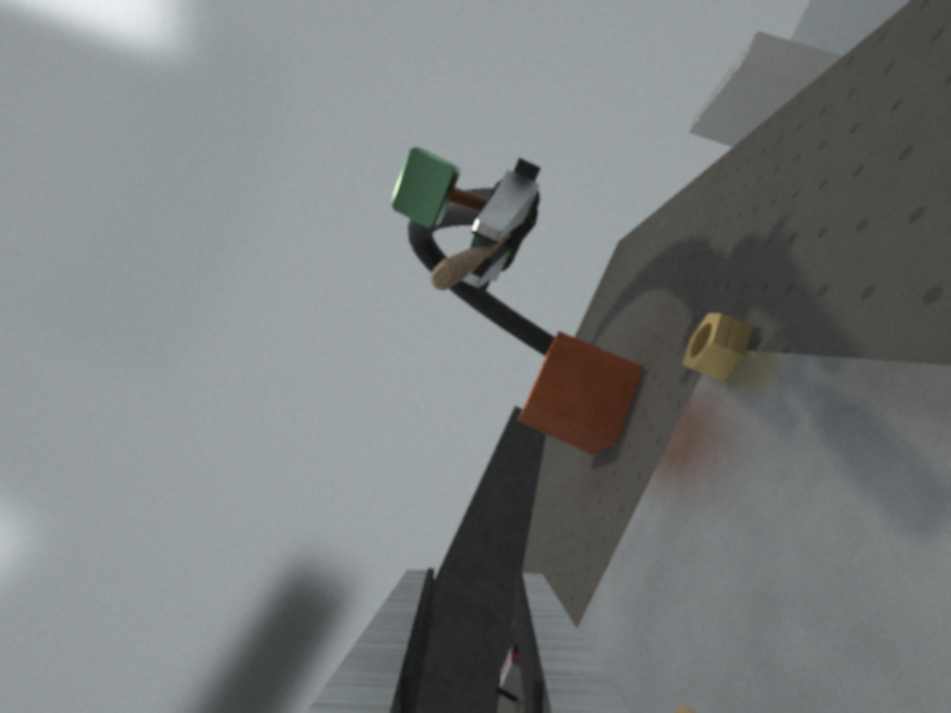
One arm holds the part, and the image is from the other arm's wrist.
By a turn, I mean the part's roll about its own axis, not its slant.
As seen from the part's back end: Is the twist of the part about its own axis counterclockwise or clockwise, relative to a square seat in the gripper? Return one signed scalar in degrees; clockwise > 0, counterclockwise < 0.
-21
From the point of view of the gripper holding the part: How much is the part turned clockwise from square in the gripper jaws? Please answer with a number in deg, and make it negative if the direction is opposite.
-21
